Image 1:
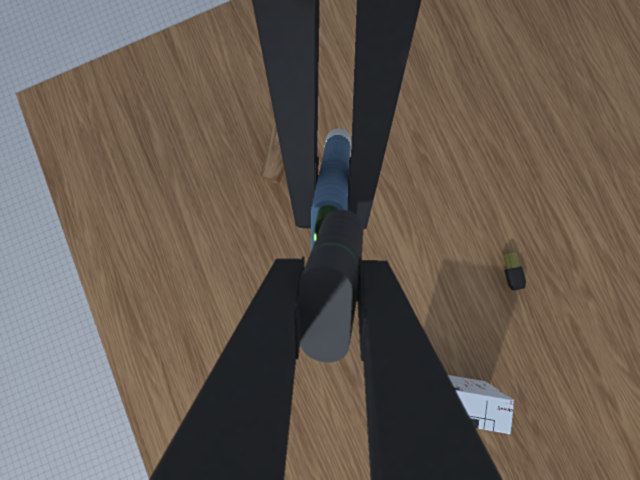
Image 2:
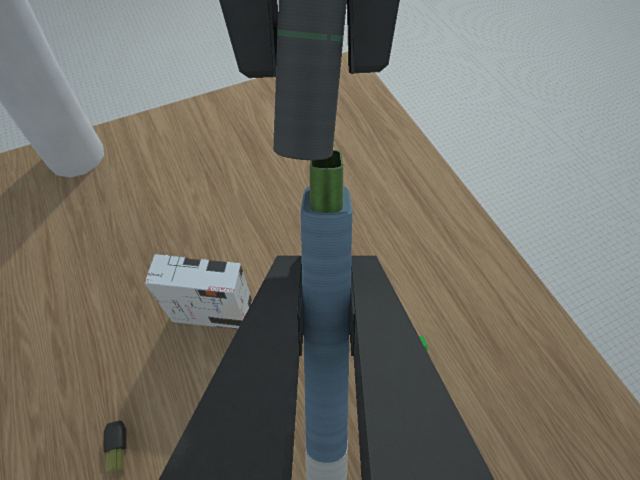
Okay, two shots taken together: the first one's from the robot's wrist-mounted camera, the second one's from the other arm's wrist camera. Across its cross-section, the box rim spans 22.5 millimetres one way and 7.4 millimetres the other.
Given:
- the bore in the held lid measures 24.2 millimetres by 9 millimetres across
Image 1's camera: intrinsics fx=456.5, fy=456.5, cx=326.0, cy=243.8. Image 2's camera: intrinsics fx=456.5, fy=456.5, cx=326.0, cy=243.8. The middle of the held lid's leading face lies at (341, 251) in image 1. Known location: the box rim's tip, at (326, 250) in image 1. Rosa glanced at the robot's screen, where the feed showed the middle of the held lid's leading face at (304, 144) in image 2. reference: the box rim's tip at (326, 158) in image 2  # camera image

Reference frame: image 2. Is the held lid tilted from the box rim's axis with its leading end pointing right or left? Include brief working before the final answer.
Leading end at (304, 144)
20 mm back along its center line: (311, 47)
If it were straight, that would be at (302, 47)
The difference has a component of 8.3 px right
At about 4.83 px/mm, that's 8.3 / 4.83 = 1.7 mm
Its tail end leans asin(1.7 / 20) = 5° that way, so its leading end points left
Answer: left
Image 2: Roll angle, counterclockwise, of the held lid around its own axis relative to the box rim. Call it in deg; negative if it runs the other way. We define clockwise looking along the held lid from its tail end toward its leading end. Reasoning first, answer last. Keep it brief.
Across its leading end, its midline runs from (277, 141) to (332, 146)
Matched to the box rim, that would run from (277, 141) to (332, 146)
So it's rolled about 0°
Answer: 0
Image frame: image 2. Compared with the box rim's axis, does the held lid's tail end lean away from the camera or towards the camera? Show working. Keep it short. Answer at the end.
If it were straight, the held lid would be seen about 80° from end-on
It's seen about 77° from end-on
Its tail end leans 80 - 77 = 3° towards the camera, so its leading end points away from the camera
Answer: towards
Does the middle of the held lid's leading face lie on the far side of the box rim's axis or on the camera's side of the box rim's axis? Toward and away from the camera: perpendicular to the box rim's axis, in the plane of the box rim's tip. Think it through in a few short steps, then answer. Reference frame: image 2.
Image 2: leading end at (304, 144), box rim at (326, 158)
Image 1: leading end at (341, 251), box rim at (326, 250)
Let g be the gap along the axis, d the offset away from image 2's camera, and s the offset to the right in image 2
s ≈ -5.0 mm
In image 2 it looks 3.1 mm out along the axis: 0.98 g + 0.21 d = 3.1
In image 1 it looks -0.2 mm out along the axis: 0.51 g + 0.86 d + 0.11 s = -0.2
Solving: g = 3.5 mm, d = -1.7 mm
Answer: camera's side
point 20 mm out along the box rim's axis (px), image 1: (321, 286)
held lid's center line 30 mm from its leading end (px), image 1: (327, 307)
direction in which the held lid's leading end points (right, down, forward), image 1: [0.15, -0.44, 0.88]
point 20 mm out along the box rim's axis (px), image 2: (326, 65)
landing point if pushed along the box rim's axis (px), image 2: (304, 160)
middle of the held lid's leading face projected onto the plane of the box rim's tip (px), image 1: (342, 245)
